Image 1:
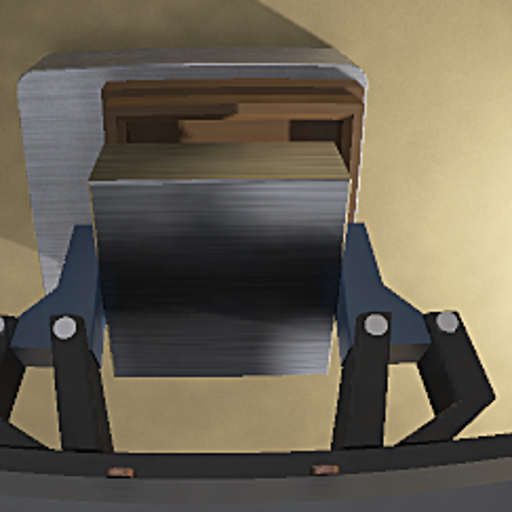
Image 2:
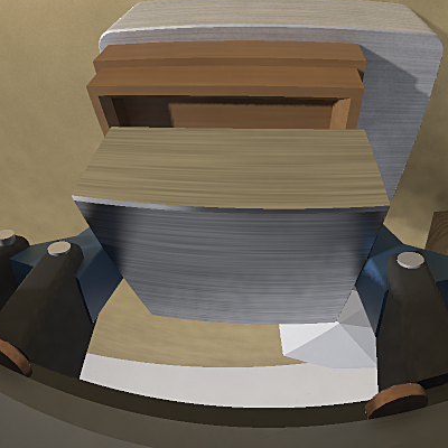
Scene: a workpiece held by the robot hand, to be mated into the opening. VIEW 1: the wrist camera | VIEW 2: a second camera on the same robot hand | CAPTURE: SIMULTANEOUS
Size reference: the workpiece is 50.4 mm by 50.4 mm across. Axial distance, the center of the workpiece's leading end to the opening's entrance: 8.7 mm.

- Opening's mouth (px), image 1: (235, 222)
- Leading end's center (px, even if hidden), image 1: (219, 241)
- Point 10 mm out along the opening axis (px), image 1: (237, 241)
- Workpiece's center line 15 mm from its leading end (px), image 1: (220, 277)
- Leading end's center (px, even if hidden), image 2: (240, 210)
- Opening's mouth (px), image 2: (226, 184)
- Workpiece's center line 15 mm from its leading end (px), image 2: (235, 265)
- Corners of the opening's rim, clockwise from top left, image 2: (107, 102), (340, 105), (315, 237), (158, 230)
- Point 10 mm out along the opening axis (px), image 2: (222, 216)
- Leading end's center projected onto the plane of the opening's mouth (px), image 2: (243, 183)
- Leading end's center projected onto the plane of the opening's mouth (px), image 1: (218, 225)
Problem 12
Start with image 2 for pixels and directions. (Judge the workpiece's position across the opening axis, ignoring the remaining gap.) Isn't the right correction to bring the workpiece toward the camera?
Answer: No
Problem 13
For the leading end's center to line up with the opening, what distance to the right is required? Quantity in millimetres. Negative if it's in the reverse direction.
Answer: -4.1
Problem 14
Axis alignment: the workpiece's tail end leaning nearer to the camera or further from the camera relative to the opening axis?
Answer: Nearer
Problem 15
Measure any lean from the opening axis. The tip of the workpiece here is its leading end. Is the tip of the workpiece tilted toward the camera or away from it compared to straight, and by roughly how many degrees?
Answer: Away from the camera, 3°
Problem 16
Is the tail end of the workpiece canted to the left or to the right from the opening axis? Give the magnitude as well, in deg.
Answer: 1 degree right
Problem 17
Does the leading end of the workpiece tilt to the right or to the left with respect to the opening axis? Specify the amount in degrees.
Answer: 1 degree left
